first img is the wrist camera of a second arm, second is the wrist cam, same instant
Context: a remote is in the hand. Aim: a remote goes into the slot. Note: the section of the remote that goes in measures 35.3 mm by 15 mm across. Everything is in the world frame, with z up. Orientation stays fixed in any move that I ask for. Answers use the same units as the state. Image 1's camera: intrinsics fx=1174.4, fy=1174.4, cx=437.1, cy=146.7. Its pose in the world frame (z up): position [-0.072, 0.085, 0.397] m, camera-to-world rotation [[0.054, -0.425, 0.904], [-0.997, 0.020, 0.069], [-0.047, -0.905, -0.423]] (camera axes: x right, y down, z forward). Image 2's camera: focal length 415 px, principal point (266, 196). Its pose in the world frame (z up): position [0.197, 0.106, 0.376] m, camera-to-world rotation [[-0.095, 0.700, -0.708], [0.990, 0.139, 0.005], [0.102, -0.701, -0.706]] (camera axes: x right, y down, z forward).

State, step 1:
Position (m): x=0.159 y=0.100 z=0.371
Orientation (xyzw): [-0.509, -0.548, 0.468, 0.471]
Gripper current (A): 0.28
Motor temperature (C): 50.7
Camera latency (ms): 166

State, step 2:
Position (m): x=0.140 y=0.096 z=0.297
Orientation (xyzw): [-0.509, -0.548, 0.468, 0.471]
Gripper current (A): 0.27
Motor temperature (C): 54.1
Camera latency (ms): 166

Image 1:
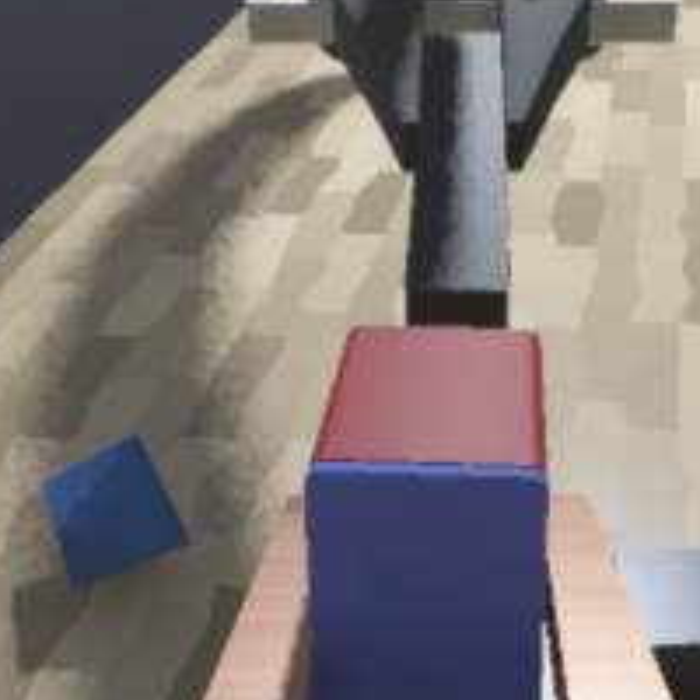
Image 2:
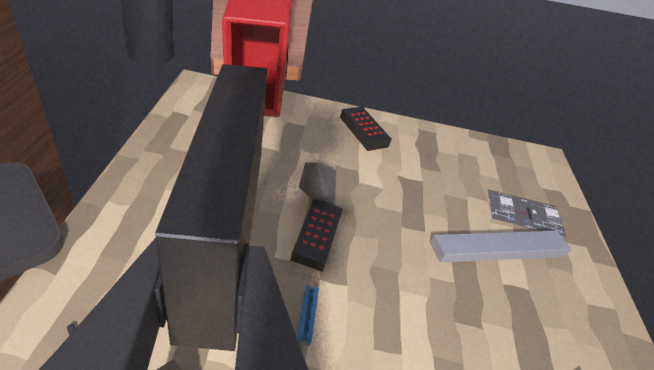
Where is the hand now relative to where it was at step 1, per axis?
x=-0.019 y=-0.004 z=-0.074

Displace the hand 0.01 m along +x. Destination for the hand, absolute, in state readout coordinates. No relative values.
x=0.150 y=0.096 z=0.297

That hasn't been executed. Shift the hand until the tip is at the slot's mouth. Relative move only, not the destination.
x=-0.025 y=0.001 z=0.003

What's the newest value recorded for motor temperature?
54.1 C
